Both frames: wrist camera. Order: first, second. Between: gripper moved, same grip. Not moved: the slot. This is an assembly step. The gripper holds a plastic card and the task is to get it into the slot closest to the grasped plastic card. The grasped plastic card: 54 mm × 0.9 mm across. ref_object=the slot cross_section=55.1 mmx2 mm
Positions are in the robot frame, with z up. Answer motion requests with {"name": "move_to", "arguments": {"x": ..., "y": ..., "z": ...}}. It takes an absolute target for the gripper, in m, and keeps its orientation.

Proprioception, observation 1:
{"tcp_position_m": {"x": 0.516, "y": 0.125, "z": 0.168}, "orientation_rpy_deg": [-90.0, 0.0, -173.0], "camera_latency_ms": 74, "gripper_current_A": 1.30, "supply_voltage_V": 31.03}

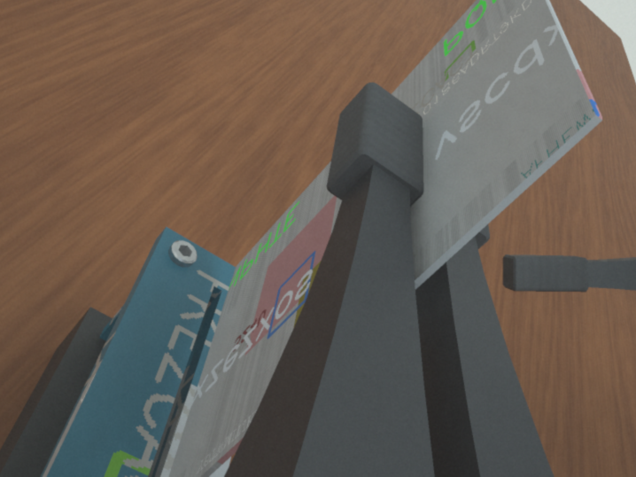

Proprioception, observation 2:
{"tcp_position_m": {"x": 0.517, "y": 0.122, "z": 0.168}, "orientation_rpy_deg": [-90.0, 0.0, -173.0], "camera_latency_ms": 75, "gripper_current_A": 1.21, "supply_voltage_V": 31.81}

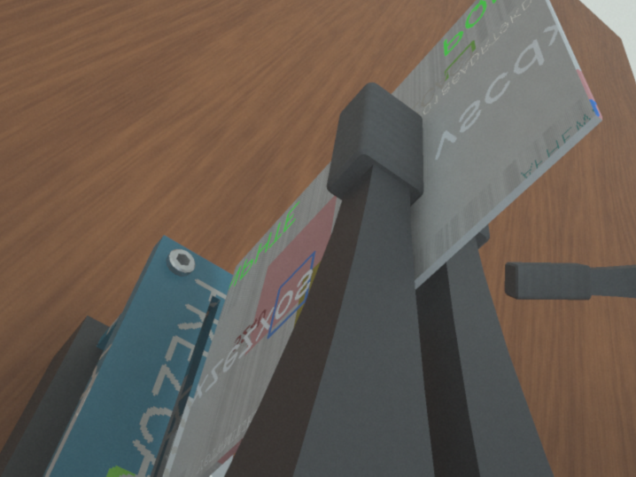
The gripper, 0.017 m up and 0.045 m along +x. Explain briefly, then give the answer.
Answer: Now at {"x": 0.517, "y": 0.122, "z": 0.168}
Move by {"x": 0.045, "y": 0.000, "z": 0.017}
x: 0.517 + 0.045 = 0.562
y: 0.122 + 0.000 = 0.122
z: 0.168 + 0.017 = 0.185
So: {"name": "move_to", "arguments": {"x": 0.562, "y": 0.122, "z": 0.185}}
